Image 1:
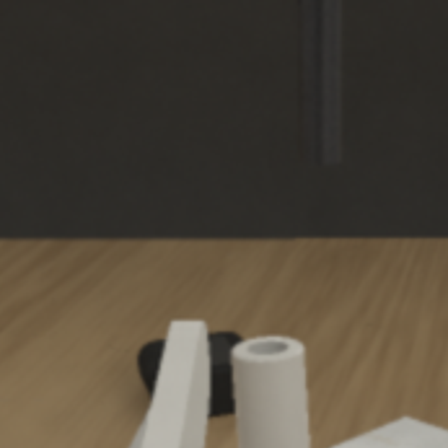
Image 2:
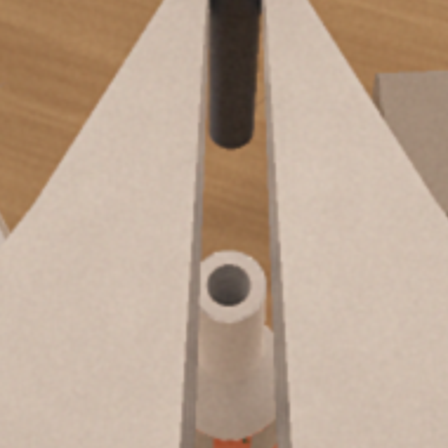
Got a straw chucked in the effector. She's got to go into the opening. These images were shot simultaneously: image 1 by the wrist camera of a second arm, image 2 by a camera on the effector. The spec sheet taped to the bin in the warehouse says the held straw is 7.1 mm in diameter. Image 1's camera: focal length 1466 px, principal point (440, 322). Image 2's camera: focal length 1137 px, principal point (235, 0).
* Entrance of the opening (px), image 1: (267, 347)
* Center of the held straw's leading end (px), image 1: (319, 160)
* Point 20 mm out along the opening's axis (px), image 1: (260, 240)
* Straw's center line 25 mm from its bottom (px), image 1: (319, 16)
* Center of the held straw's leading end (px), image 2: (231, 129)
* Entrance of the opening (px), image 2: (228, 285)
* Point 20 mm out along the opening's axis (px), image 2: (228, 235)
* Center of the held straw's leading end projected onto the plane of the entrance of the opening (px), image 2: (231, 224)
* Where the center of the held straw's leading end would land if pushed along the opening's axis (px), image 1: (329, 341)

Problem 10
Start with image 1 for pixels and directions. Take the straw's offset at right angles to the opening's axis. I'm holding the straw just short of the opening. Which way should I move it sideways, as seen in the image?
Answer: Left.

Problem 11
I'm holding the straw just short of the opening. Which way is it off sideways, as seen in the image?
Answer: Right.

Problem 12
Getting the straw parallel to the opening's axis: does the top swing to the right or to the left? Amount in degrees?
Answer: Left, 3 degrees
